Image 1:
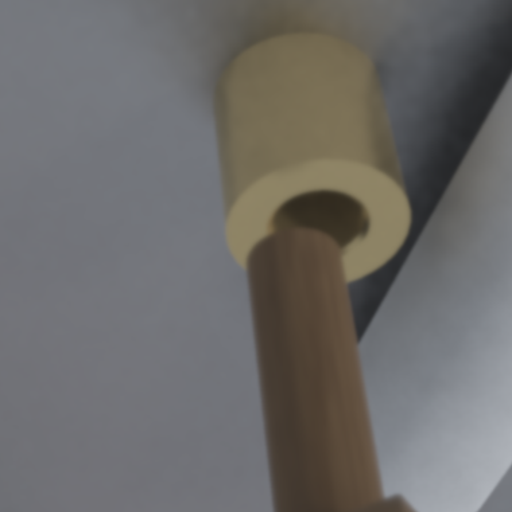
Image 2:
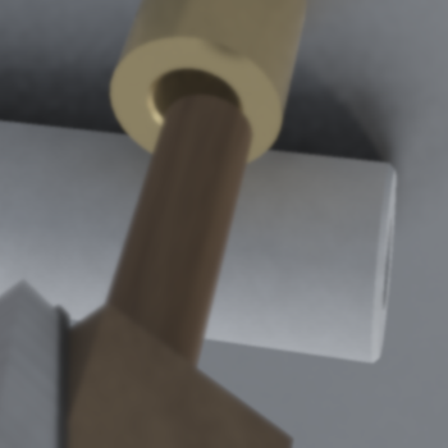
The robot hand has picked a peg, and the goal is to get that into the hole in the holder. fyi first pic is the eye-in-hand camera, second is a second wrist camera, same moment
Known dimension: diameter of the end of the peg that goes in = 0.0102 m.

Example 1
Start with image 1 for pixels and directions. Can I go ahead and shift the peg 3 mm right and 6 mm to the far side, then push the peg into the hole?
Yes. It's already straight, so go ahead.
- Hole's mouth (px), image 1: (318, 226)
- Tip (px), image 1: (292, 253)
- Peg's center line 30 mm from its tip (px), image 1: (327, 492)
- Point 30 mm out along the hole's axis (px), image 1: (354, 444)
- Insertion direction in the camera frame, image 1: [-0.10, -0.67, 0.74]
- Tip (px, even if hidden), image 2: (209, 123)
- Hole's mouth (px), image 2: (194, 105)
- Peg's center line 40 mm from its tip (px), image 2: (128, 411)
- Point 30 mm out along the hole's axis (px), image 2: (139, 292)
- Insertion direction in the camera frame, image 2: [0.26, -0.57, 0.78]
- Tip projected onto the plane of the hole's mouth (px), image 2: (223, 74)
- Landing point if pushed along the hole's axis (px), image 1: (284, 196)

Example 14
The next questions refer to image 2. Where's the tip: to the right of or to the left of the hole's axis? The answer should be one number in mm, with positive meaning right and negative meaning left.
+2

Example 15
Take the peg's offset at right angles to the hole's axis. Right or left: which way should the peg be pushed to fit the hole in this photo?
It should be pushed to the left.

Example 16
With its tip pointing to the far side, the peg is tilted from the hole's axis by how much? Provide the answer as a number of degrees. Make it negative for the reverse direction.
0
